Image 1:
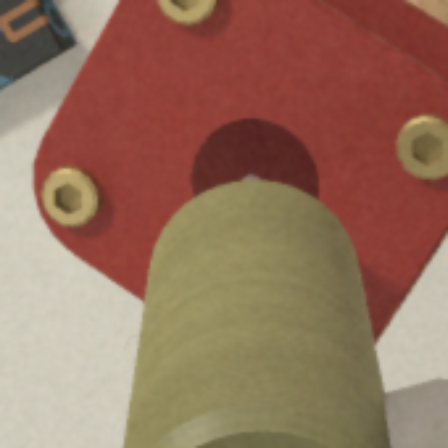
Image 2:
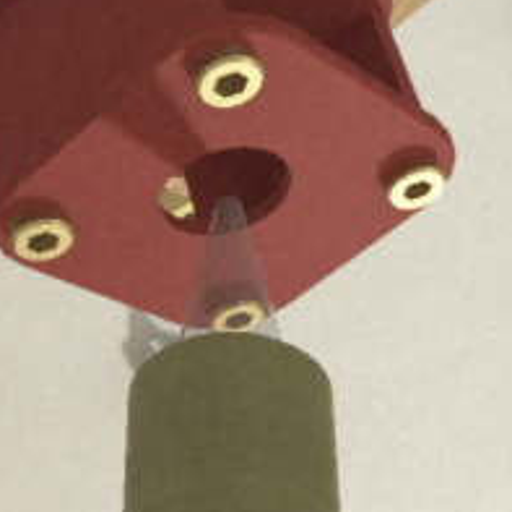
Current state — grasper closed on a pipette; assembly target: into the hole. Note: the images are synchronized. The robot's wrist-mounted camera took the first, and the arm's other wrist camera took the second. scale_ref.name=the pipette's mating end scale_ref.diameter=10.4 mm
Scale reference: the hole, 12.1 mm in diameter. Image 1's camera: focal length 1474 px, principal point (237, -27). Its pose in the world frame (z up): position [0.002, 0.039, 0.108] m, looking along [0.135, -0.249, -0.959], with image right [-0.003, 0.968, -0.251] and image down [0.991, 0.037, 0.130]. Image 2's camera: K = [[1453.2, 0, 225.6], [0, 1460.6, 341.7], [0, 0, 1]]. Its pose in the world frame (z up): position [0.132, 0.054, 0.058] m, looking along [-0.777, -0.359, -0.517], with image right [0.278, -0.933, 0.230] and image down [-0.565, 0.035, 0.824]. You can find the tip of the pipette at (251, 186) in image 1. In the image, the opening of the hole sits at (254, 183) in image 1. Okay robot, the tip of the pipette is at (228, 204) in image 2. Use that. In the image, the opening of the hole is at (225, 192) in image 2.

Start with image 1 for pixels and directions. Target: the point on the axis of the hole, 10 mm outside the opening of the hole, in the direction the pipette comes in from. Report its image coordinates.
(226, 214)

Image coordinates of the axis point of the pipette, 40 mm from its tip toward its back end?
(257, 395)

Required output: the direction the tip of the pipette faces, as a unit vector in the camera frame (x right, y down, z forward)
[0.00, -0.20, 0.98]

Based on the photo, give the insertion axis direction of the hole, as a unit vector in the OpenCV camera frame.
[0.25, -0.13, 0.96]

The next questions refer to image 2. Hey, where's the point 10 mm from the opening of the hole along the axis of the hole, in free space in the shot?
(252, 283)

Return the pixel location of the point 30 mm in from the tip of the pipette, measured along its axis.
(231, 489)

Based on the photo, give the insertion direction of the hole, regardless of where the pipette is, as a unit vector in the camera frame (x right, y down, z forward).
[-0.23, -0.82, 0.52]

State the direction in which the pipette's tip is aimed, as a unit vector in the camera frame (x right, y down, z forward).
[-0.01, -0.77, 0.64]

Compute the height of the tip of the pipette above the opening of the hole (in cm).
0.13 cm

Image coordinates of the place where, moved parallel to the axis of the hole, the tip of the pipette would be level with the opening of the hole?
(225, 193)

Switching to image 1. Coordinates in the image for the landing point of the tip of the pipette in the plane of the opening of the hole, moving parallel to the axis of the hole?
(255, 182)

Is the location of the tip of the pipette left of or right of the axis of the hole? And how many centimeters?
0.00 cm

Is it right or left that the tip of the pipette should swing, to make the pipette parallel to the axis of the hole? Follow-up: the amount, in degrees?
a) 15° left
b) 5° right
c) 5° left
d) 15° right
d

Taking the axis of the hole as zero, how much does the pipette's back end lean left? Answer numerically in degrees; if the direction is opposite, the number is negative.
-15

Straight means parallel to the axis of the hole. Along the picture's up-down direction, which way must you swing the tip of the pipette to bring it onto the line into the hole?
Downward
